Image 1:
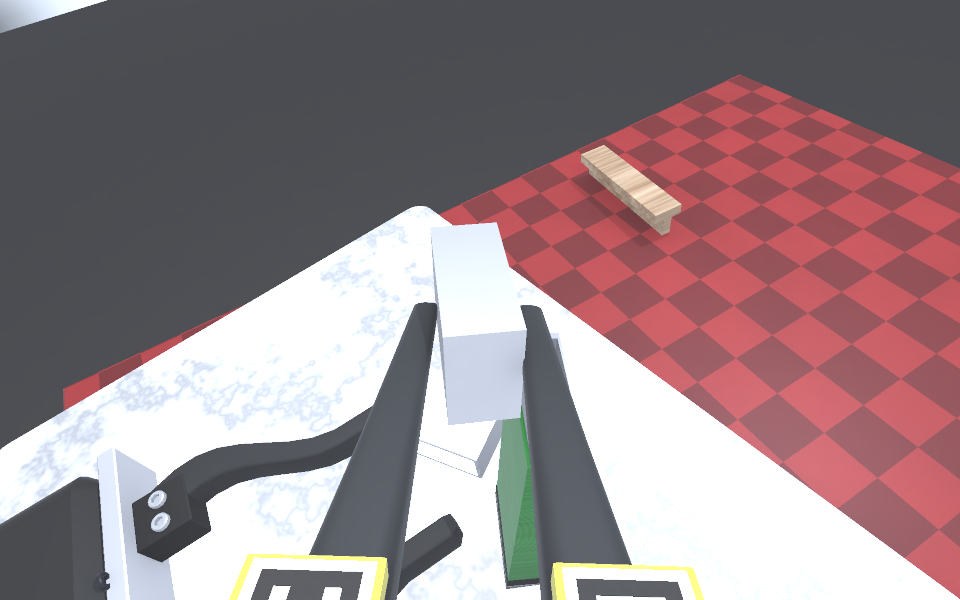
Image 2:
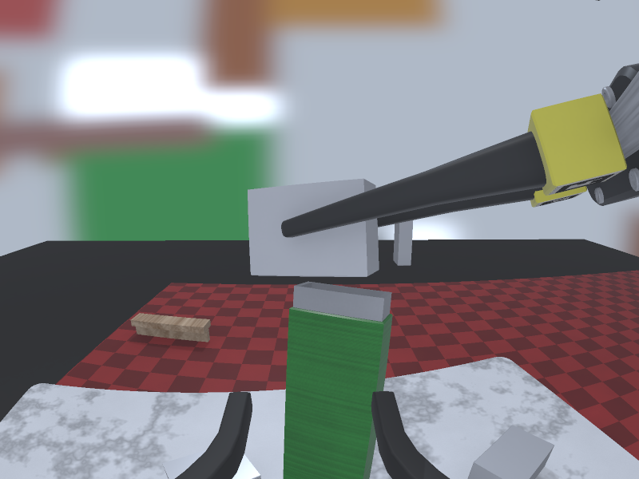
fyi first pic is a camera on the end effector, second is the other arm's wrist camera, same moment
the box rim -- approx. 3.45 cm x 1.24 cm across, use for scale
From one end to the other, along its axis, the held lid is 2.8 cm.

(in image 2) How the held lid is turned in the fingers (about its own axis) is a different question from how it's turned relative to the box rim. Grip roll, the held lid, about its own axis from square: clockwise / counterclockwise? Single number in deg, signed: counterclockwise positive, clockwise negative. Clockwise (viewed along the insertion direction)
8
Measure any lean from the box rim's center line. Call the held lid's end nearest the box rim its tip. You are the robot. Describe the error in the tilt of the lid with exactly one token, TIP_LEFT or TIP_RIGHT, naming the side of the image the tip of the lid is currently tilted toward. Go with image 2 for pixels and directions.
TIP_RIGHT
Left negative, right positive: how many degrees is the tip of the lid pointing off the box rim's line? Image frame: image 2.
6°
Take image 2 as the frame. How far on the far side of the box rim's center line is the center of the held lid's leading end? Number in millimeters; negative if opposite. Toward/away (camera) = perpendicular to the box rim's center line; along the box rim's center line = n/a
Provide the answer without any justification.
-16
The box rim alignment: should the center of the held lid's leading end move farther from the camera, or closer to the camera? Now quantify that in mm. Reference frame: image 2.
16 mm farther
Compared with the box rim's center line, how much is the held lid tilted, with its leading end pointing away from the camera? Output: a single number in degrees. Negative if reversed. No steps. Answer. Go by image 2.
-2
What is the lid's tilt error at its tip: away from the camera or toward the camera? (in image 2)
The tip is off by 2° toward the camera.
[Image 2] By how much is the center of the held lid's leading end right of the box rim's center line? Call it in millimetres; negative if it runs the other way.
-10
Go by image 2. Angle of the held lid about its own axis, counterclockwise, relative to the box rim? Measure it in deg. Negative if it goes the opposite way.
2
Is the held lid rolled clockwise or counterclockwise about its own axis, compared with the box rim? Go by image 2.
counterclockwise
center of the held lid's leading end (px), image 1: (474, 360)
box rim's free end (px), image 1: (547, 384)
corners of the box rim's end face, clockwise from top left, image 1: (515, 334), (558, 332), (585, 442), (534, 446)
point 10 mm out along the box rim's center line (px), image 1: (551, 361)
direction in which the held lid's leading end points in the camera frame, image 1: [0.01, 0.76, 0.65]
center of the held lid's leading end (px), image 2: (315, 273)
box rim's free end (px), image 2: (342, 289)
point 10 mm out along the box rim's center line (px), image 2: (344, 262)
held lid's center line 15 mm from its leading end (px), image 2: (313, 226)
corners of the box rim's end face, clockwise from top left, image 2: (294, 285), (308, 281), (391, 292), (384, 298)
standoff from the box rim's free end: 8 mm
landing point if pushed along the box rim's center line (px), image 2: (313, 296)
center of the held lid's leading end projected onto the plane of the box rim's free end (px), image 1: (473, 378)
